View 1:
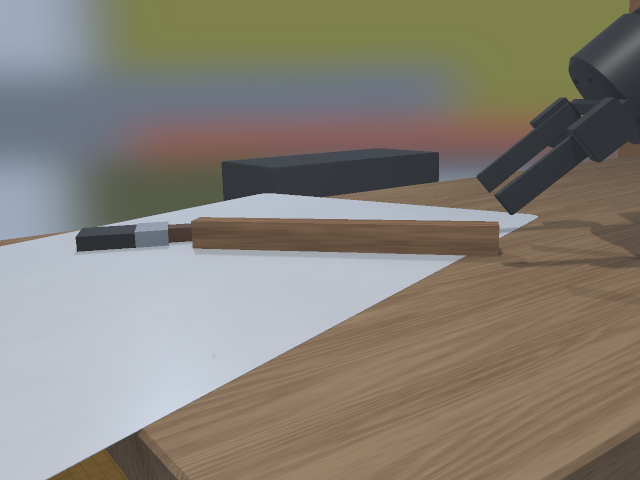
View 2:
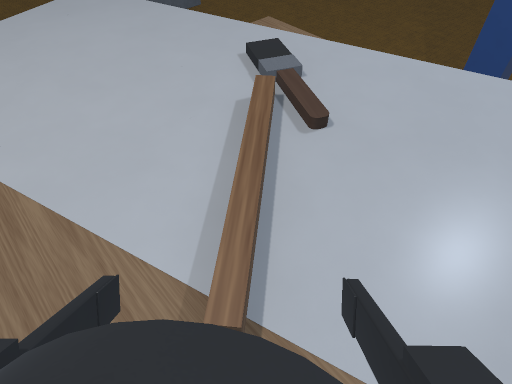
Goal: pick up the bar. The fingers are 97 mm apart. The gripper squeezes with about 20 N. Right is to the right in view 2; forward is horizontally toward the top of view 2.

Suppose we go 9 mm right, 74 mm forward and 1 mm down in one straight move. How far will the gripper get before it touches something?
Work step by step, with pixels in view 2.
Path of the gripper's tip: (230, 294) to (251, 176)
Height above the table: 43 mm to 43 mm
Nothing is in the way.
Answer: All the way
